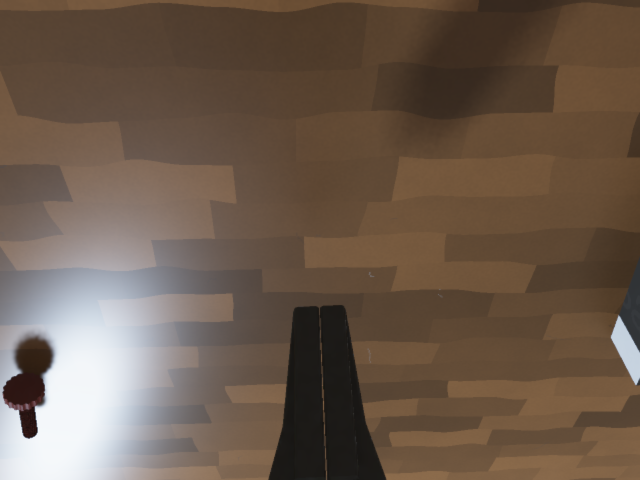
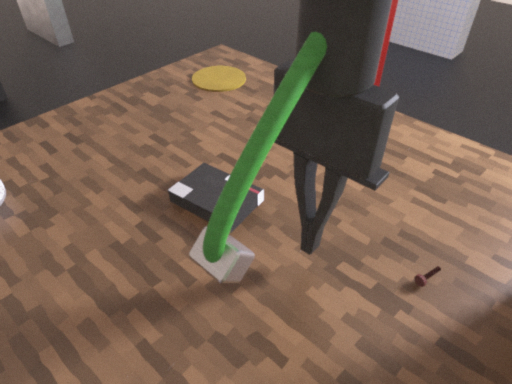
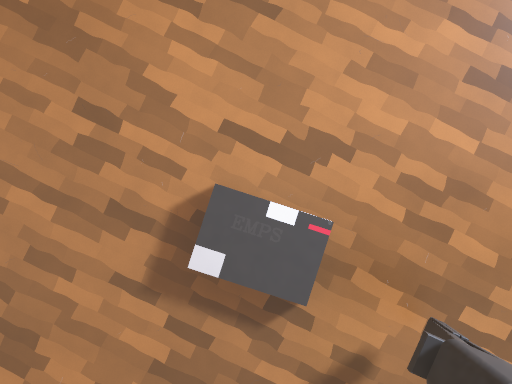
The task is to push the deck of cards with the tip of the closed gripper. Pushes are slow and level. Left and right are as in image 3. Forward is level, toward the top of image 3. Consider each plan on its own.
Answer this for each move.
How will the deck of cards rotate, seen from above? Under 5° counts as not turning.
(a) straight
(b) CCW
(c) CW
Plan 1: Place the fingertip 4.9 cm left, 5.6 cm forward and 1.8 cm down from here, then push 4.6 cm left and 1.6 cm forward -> b
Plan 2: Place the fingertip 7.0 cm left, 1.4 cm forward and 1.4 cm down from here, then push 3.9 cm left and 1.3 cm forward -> c
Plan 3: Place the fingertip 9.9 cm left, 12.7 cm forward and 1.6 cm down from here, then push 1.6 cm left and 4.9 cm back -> a
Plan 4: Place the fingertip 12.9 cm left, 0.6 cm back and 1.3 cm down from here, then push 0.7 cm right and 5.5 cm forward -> a
